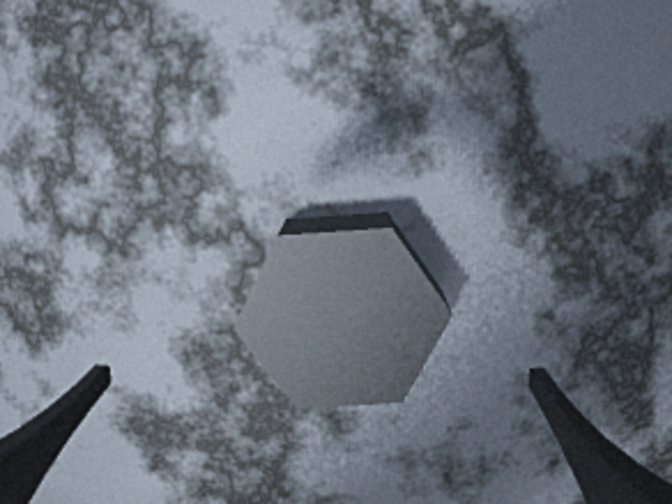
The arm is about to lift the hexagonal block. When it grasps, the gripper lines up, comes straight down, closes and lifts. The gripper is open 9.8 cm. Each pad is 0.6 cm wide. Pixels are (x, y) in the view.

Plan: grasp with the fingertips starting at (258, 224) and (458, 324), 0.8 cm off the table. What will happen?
It's held firmly, and lifts cleanly.
